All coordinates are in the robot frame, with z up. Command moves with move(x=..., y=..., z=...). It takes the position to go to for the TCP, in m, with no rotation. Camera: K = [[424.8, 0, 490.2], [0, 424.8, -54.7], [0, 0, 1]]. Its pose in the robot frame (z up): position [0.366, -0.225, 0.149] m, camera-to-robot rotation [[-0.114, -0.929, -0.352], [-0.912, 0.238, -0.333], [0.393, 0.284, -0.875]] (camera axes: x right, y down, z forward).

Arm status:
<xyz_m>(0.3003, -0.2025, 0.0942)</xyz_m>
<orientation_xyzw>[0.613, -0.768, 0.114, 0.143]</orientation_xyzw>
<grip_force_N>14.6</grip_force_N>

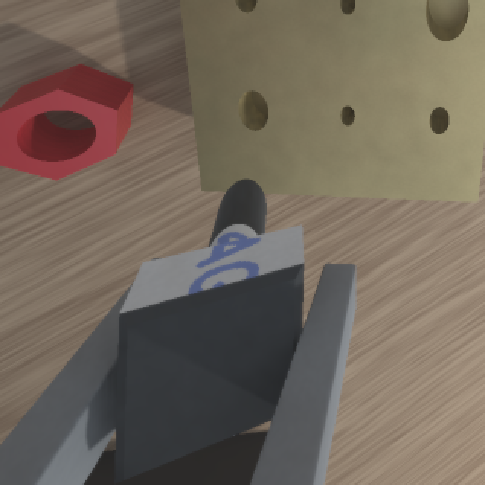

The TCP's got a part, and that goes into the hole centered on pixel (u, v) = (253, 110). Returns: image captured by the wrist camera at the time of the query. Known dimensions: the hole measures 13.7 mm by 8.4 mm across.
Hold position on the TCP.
move(x=0.3003, y=-0.2025, z=0.0942)

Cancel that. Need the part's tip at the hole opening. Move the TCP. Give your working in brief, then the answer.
Now at (0.3003, -0.2025, 0.0942)
Move by (-0.0108, 0.0053, -0.0480)
x: 0.3003 - 0.0108 = 0.2895
y: -0.2025 + 0.0053 = -0.1972
z: 0.0942 - 0.0480 = 0.0462
Answer: move(x=0.2895, y=-0.1972, z=0.0462)
